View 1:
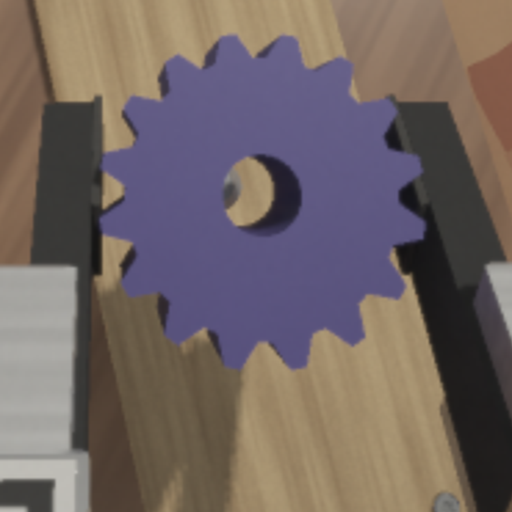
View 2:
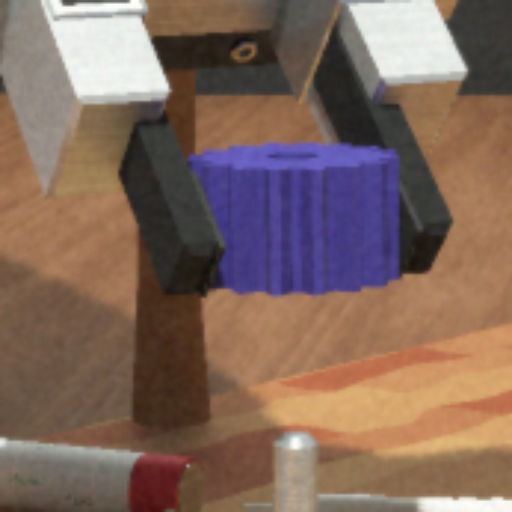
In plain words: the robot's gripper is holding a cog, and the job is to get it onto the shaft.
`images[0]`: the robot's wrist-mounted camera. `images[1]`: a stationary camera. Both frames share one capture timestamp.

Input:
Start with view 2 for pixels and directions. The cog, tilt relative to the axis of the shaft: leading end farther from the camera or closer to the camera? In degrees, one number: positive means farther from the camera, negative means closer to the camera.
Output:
0
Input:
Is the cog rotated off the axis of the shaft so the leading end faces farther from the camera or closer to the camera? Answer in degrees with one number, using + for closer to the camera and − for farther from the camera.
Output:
0
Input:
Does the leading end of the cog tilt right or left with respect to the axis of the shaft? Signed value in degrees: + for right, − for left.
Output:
0
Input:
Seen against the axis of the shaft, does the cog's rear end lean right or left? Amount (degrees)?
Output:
0°
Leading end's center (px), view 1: (239, 190)
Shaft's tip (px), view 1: (218, 186)
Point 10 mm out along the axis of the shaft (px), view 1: (225, 187)
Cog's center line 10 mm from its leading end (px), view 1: (250, 192)
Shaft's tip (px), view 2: (295, 435)
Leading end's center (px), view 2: (294, 277)
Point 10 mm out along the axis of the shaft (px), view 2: (295, 374)
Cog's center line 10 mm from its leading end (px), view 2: (293, 215)
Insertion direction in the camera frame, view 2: [0.02, 0.98, 0.19]
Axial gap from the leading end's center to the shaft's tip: 26.0 mm
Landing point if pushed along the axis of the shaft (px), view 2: (295, 435)
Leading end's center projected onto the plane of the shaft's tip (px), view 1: (218, 185)
